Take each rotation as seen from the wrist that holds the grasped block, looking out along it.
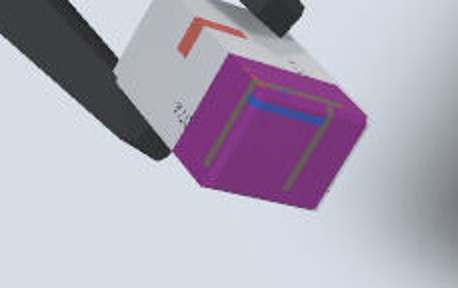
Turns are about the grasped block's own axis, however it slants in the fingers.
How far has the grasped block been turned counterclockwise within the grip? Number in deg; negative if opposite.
-18

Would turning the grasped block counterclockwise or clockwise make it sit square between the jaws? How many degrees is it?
18° counterclockwise
